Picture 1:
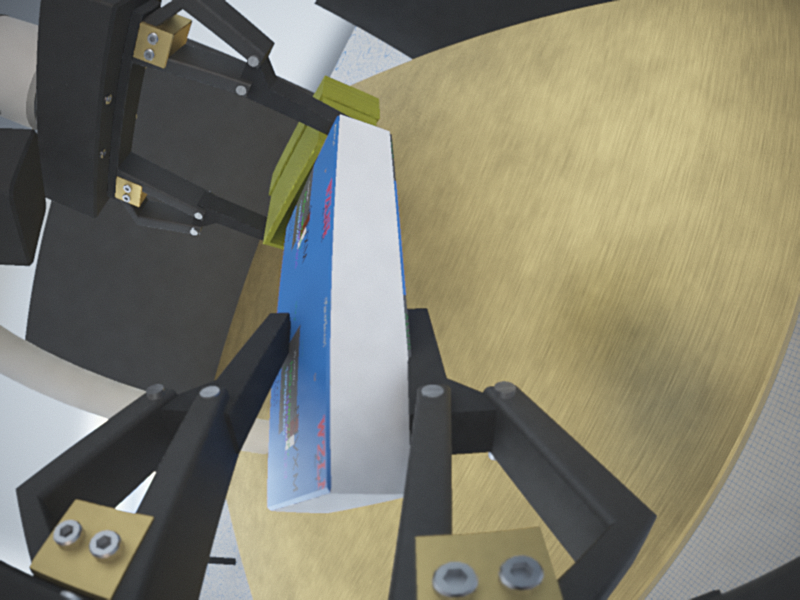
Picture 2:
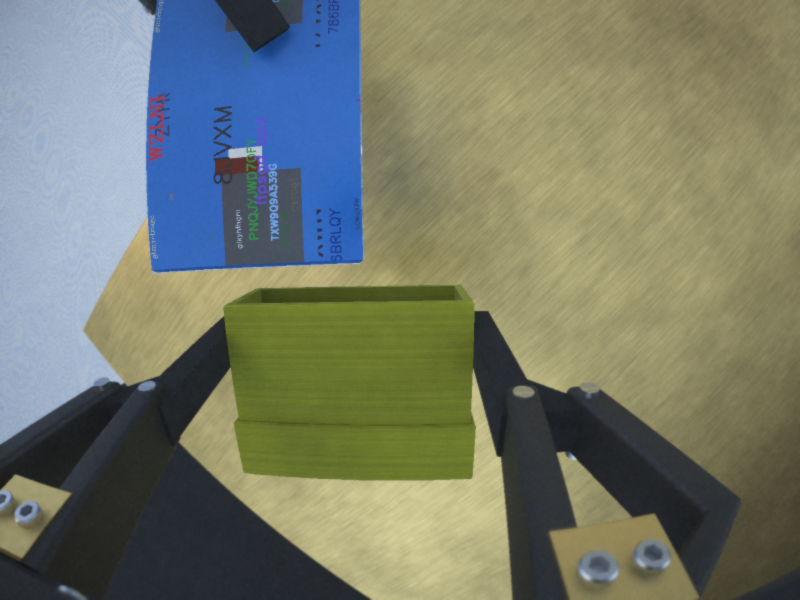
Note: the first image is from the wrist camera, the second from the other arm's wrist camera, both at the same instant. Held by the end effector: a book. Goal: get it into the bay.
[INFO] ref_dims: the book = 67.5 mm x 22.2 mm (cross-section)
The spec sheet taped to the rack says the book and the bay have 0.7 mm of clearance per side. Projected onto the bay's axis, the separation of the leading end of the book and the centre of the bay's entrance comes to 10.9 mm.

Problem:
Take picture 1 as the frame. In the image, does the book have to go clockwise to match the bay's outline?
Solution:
Yes.
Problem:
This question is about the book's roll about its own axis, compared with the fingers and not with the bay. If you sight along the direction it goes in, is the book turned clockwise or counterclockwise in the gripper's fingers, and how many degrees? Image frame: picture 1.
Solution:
Clockwise, 28.9 degrees
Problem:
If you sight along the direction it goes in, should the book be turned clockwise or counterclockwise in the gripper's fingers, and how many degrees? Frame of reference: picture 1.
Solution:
Counterclockwise, 28.9 degrees
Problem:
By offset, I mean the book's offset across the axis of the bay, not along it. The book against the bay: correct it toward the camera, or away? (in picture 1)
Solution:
away
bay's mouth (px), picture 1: (314, 208)
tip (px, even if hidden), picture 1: (333, 183)
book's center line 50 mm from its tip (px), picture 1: (328, 279)
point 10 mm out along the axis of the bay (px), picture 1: (312, 223)
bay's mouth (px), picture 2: (350, 294)
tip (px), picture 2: (259, 263)
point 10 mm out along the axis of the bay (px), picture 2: (348, 262)
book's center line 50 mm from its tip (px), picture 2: (255, 109)
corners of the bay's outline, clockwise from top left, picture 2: (235, 303), (260, 289), (454, 286), (463, 300)
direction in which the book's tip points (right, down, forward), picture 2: [0.02, 0.98, 0.20]
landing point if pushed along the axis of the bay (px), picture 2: (262, 297)
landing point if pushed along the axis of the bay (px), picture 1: (334, 166)
